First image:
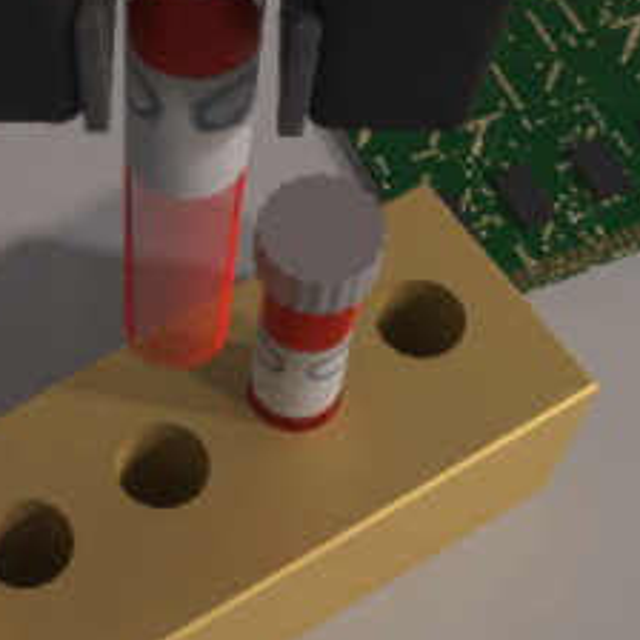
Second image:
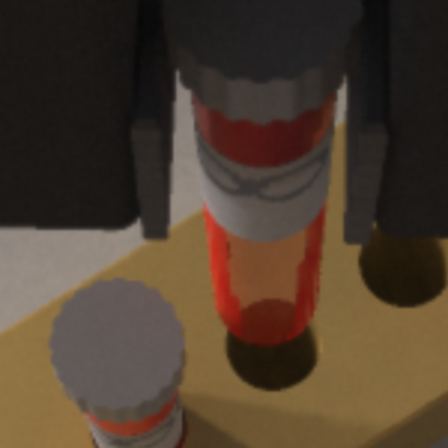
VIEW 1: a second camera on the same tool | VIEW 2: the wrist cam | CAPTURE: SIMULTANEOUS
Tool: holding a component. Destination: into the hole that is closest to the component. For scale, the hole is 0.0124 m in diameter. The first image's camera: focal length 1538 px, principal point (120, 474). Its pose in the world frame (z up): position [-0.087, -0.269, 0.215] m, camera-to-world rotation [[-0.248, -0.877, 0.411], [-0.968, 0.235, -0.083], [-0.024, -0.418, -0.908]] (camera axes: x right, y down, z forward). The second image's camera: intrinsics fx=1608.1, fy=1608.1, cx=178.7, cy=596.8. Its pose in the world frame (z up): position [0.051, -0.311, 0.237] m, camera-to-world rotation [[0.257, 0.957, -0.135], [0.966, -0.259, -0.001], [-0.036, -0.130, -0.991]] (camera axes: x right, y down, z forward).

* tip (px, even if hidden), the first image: (175, 329)
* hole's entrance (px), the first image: (162, 465)
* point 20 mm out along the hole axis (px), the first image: (163, 393)
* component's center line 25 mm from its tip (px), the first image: (183, 202)
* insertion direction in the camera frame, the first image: [0.02, 0.42, 0.91]
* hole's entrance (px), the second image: (273, 344)
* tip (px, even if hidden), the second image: (266, 297)
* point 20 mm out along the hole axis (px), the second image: (276, 296)
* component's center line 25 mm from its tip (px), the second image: (265, 215)
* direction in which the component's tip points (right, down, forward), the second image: [0.06, 0.13, 0.99]
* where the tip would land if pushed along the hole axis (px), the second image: (262, 369)
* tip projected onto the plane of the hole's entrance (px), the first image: (173, 442)

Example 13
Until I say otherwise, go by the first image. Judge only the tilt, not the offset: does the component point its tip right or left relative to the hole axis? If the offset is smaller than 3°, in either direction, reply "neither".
neither

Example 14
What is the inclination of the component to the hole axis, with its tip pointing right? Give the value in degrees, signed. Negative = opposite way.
-1

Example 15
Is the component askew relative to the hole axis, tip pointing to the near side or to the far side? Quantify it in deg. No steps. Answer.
0°

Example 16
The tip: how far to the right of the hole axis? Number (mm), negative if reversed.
1.4

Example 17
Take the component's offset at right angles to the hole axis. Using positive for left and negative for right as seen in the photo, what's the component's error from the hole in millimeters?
-1.4 mm

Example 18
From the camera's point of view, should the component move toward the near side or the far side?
Toward the near side.

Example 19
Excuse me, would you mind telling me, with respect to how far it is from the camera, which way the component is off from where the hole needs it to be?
Too far from the camera
